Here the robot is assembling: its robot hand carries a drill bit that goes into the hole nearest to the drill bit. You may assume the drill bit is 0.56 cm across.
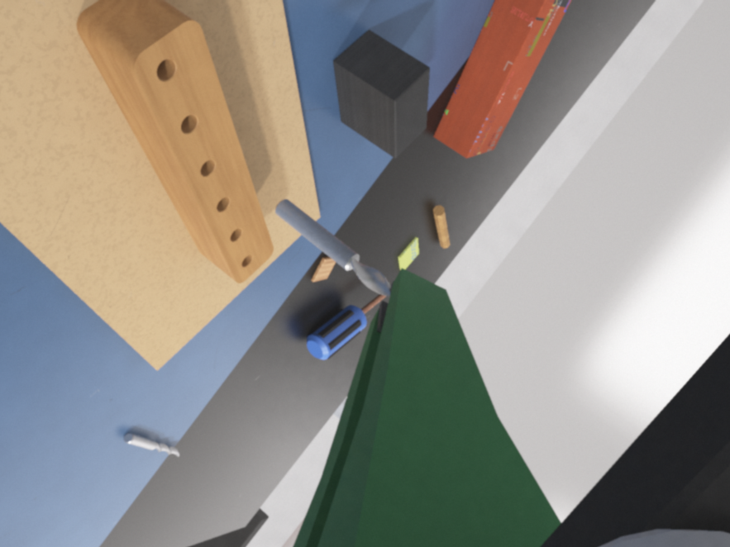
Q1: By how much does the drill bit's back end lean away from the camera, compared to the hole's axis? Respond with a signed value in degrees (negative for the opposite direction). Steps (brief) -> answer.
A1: If it were straight, the drill bit would be seen about 61° from end-on
It's seen about 59° from end-on
Its back end leans 61 - 59 = 2° nearer to the camera, so its leading end points further from the camera
=> -2
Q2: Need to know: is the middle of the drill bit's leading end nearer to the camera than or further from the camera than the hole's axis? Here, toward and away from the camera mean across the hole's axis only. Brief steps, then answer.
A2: Leading end at (281, 206), hole at (189, 124)
Gap along the axis ≈ 39.3 mm
Pushed straight in, it lands at (188, 137)
Its miss has a component of 6.7 px further from the camera
Scale that way ≈ 2.28 px/mm
Offset = 6.7 / 2.28 = 2.9 mm
=> Further
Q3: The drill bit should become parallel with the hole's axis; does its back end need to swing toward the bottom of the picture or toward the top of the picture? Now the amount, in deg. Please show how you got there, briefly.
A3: Leading end at (281, 206)
30 mm back along its center line: (355, 265)
If it were straight, that would be at (358, 263)
The difference has a component of 2.7 px toward the bottom of the picture
At about 3.54 px/mm, that's 2.7 / 3.54 = 0.8 mm
Its back end leans asin(0.8 / 30) = 2° that way, so its leading end points toward the top of the picture
=> Up, 2°
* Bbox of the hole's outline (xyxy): [181, 115, 197, 133]
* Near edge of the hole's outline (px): (184, 120)
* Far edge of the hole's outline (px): (195, 128)
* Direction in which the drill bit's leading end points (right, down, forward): [-0.76, -0.60, 0.26]
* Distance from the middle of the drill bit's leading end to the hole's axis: 4.5 mm
